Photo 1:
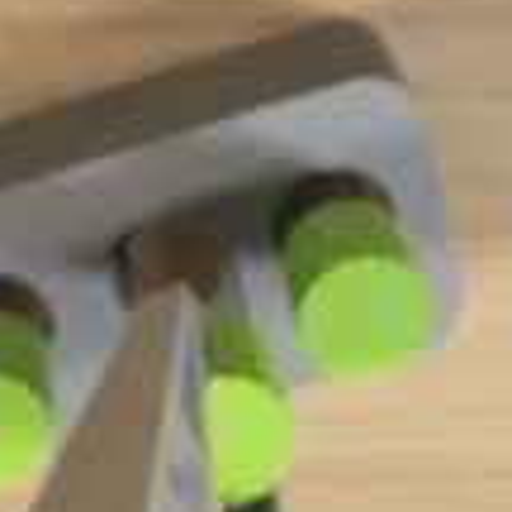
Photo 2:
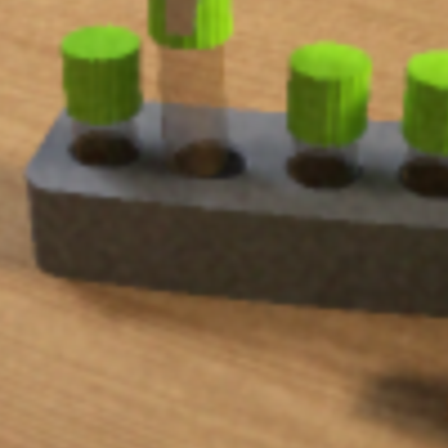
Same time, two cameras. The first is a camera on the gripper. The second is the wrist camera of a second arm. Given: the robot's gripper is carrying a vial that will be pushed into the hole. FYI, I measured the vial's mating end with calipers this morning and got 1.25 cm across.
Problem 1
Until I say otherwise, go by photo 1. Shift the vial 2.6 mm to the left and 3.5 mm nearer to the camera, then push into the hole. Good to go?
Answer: Not yet. That move goes the wrong way. Move the vial 2.6 mm to the left and 3.5 mm further from the camera. Then slide it straight in.
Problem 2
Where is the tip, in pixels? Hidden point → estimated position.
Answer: [178, 249]
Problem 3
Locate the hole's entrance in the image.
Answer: [161, 276]
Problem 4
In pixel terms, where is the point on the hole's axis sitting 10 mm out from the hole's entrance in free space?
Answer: [166, 315]
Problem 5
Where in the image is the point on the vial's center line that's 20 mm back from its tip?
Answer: [195, 330]
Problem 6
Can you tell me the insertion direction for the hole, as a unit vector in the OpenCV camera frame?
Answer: [-0.09, -0.52, 0.85]
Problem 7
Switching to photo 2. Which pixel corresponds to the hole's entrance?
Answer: [213, 159]
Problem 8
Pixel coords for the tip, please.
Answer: [195, 163]
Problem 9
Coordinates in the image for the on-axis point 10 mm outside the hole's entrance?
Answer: [213, 116]
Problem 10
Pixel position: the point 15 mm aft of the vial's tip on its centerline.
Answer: [192, 97]
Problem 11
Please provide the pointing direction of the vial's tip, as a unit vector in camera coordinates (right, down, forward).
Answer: [0.01, 0.93, 0.37]
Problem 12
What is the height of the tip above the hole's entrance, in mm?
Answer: 0.3
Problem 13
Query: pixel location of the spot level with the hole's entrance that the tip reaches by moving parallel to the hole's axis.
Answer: [195, 165]
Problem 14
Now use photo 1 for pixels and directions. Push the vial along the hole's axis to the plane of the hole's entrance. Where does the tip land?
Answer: [178, 248]
